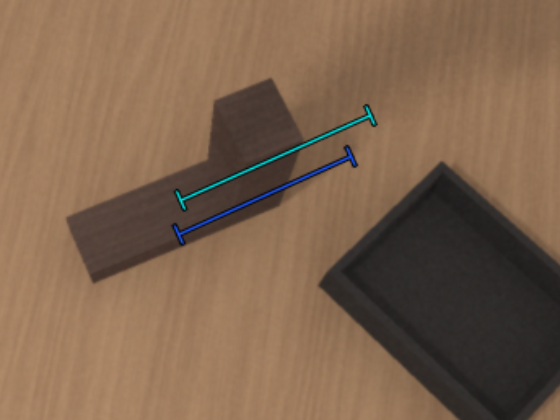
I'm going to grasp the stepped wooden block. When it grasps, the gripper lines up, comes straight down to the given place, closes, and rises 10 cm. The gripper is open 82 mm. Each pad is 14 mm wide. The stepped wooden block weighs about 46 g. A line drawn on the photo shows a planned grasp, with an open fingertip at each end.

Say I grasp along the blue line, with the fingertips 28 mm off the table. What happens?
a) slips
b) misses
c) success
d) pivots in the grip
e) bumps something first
c
